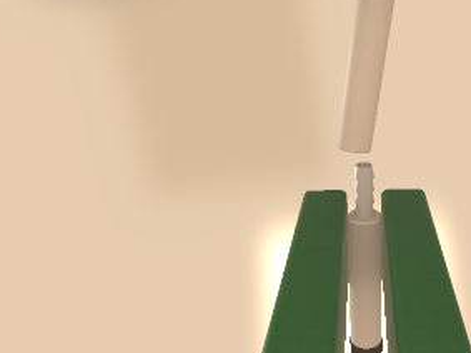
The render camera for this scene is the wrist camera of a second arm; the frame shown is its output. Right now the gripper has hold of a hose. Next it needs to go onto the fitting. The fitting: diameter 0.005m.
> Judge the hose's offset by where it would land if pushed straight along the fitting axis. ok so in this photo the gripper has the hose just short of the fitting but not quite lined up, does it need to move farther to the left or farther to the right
farther to the right
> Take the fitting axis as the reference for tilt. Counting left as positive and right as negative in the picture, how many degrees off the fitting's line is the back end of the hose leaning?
-9°
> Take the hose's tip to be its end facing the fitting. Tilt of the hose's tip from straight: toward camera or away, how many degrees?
Toward, 7°
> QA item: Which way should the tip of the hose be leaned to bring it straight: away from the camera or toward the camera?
The tip should be leaned 7° away from the camera.
